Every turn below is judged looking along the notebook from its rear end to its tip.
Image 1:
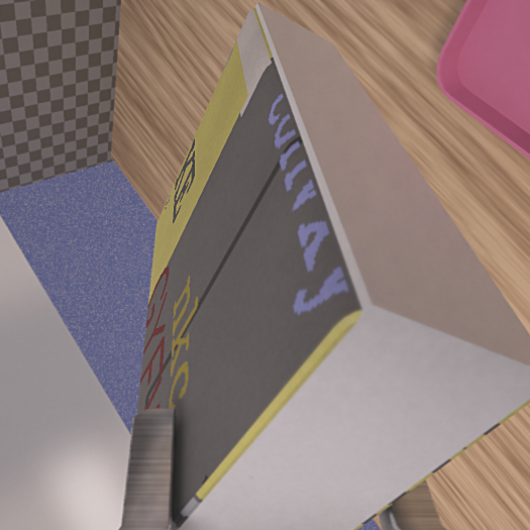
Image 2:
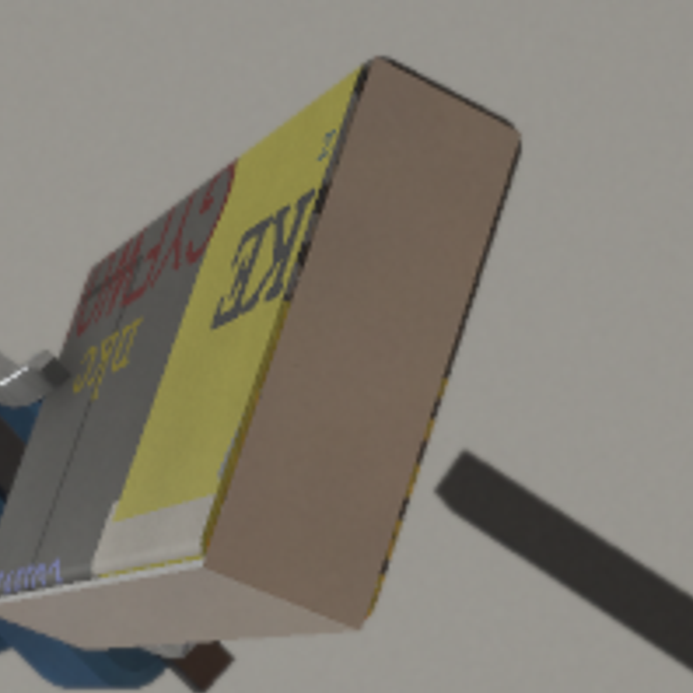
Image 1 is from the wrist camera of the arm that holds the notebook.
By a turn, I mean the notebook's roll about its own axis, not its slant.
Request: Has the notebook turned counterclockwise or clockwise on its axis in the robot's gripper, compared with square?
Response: Clockwise
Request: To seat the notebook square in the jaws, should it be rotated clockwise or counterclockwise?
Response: Counterclockwise
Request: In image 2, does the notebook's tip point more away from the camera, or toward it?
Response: Toward
